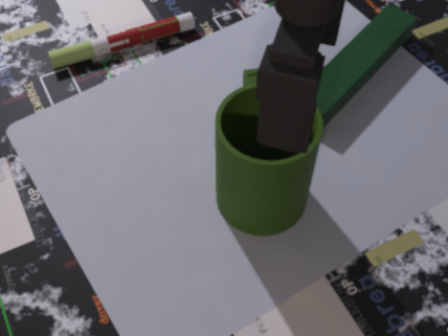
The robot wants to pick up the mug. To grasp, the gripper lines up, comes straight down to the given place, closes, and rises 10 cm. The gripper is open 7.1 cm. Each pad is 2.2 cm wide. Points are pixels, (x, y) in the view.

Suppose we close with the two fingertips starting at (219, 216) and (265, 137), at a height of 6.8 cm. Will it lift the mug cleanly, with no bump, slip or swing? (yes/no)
yes
